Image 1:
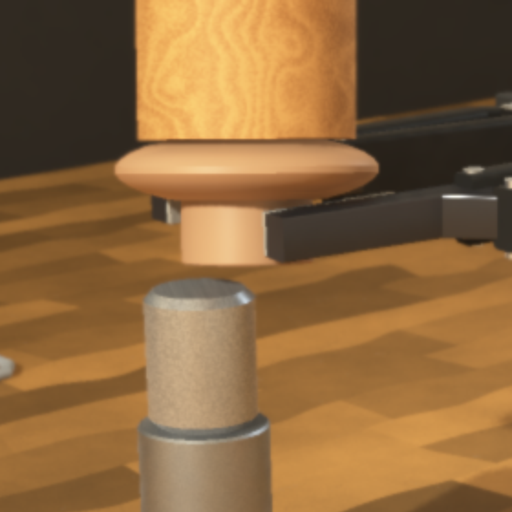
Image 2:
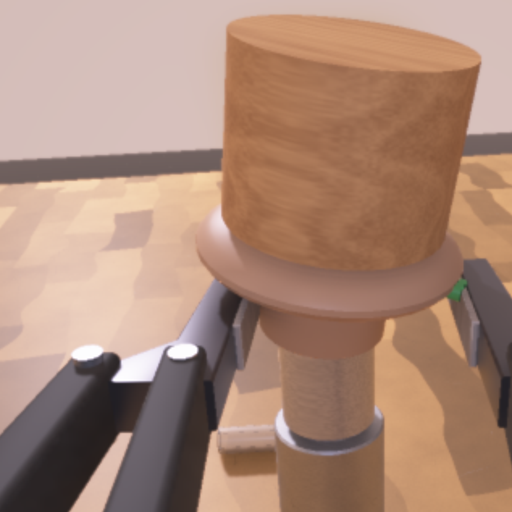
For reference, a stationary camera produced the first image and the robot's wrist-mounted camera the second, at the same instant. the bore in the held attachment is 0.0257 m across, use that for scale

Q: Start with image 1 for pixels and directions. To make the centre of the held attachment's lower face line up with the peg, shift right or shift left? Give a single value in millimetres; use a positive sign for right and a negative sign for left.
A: -10.5

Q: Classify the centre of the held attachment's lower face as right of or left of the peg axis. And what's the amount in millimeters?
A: 10.5 mm right

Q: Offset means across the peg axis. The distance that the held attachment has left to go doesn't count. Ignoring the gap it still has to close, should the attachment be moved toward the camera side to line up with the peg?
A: Yes

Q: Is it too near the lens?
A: No

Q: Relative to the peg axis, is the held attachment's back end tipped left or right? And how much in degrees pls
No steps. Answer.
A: 1° right

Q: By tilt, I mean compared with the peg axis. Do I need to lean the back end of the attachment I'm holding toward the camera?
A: Yes.

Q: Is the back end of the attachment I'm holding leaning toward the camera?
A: No.
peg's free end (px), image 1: (198, 288)
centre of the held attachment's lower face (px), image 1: (247, 262)
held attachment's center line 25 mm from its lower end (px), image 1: (246, 144)
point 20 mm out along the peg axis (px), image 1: (195, 195)
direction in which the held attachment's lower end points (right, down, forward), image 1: [0.01, 0.99, 0.13]
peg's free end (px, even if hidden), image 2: (325, 317)
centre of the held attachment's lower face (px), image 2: (321, 323)
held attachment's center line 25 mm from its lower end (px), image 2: (333, 222)
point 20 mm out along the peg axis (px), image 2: (323, 239)
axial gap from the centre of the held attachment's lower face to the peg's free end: 4.1 mm
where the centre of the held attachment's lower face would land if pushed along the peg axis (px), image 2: (322, 339)
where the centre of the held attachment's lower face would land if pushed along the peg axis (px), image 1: (247, 281)

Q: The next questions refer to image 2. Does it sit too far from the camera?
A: No.

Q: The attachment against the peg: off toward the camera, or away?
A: toward the camera
